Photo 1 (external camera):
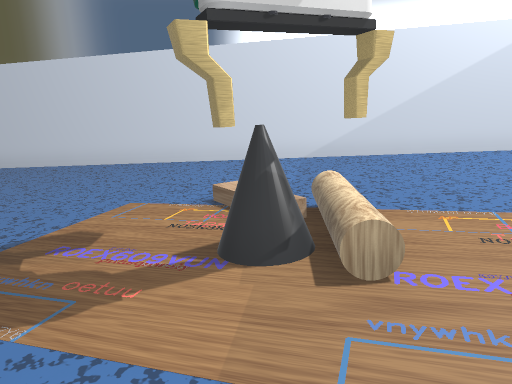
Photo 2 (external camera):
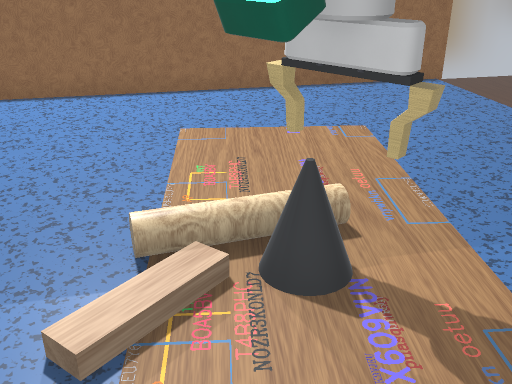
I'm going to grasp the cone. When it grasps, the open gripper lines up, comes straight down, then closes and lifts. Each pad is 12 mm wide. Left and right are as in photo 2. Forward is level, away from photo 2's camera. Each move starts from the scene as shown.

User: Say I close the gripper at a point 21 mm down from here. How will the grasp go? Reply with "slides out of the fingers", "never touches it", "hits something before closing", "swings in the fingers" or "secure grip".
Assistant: never touches it

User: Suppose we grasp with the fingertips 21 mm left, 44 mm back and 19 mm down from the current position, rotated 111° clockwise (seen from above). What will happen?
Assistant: It slips out as the fingers close.

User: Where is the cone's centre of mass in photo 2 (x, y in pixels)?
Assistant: (306, 240)

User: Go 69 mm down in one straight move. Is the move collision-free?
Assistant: No

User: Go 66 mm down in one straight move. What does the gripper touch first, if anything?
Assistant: The rod

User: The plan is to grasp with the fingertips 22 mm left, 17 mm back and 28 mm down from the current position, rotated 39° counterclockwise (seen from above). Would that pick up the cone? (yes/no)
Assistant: no
